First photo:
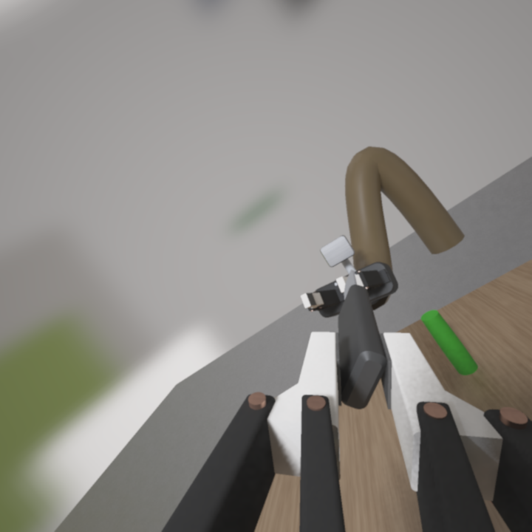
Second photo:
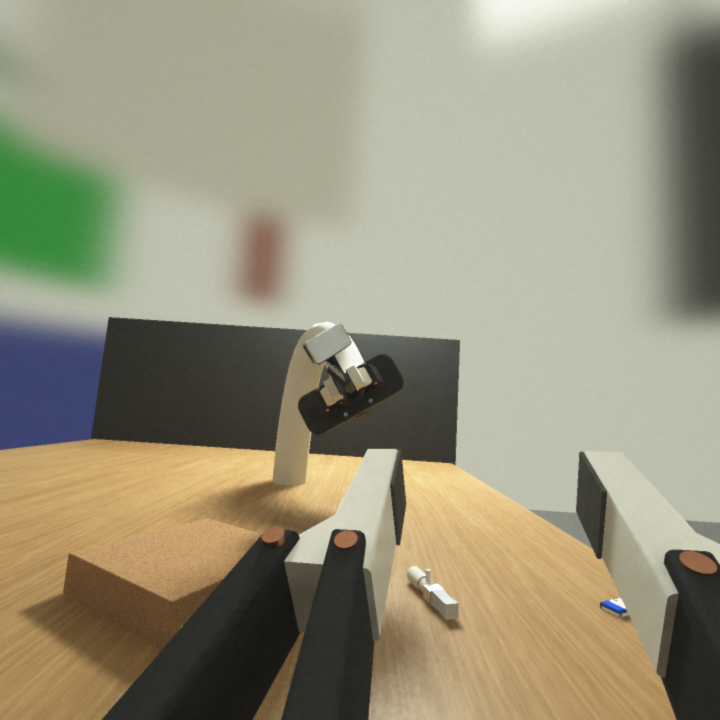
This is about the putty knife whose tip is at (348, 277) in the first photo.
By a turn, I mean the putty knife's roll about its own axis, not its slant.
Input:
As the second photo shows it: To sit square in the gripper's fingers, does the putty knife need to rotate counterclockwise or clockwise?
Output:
clockwise
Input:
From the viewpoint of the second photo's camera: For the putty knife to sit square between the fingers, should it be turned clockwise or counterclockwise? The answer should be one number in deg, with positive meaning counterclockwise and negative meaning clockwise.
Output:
-21
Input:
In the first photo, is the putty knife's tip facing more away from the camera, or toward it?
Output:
away
